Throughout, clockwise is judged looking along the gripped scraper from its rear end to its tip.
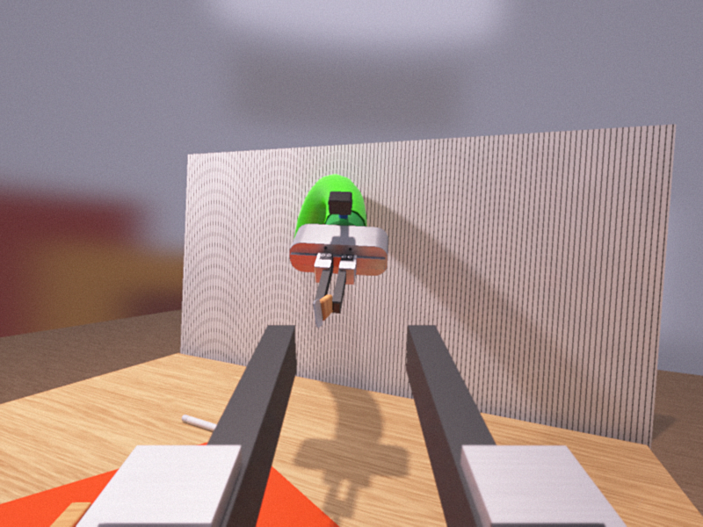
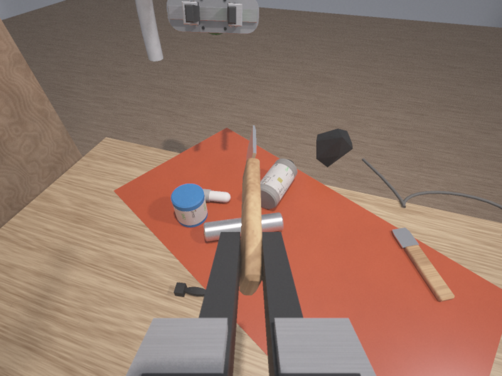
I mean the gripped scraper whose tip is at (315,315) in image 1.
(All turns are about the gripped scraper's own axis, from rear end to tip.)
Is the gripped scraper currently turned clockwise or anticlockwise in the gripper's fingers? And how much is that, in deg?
clockwise, 11°

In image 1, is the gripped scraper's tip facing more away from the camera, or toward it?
toward

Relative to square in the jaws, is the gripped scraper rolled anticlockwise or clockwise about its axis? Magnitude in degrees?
clockwise, 11°

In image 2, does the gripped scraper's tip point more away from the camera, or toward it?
away
